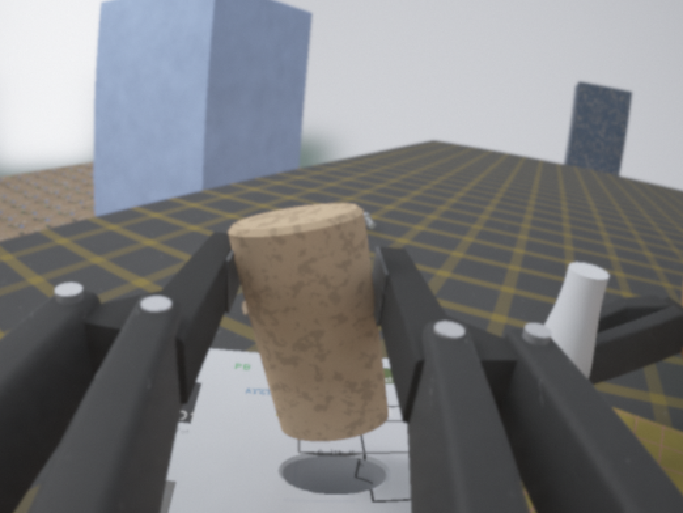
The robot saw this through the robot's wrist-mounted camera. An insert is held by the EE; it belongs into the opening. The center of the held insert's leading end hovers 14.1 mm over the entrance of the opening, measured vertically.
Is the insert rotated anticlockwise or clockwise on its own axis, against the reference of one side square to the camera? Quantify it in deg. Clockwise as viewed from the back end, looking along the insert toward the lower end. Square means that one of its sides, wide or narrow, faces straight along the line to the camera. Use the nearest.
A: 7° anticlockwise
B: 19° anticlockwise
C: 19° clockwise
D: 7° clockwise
D

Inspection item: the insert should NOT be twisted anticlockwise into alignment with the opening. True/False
False

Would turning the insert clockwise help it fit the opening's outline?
No.

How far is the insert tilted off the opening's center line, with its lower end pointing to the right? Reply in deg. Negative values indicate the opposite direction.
14

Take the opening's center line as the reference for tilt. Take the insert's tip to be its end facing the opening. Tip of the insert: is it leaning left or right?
Right.

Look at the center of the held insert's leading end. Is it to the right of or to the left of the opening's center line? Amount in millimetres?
Left, 2 mm

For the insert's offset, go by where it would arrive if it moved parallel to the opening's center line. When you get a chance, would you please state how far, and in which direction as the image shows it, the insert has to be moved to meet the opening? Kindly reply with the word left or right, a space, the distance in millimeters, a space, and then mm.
right 2 mm

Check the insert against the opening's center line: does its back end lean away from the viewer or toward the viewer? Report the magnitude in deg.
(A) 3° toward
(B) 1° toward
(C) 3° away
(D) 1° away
A

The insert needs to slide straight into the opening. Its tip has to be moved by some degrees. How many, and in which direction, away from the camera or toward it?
3 degrees, toward the camera.

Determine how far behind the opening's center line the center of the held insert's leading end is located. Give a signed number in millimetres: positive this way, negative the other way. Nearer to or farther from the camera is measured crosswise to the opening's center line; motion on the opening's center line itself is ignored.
5

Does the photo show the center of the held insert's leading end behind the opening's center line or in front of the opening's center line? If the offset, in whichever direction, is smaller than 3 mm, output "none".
Behind
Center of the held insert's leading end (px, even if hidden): [335, 424]
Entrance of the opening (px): [335, 472]
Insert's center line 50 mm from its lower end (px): [301, 256]
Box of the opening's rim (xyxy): [282, 453, 386, 492]
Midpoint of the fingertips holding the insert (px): [307, 265]
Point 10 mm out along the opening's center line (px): [339, 448]
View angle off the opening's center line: 41°
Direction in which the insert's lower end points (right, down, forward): [0.16, 0.95, 0.28]
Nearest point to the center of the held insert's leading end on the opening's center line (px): [341, 438]
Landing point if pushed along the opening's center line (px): [329, 458]
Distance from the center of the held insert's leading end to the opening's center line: 6 mm
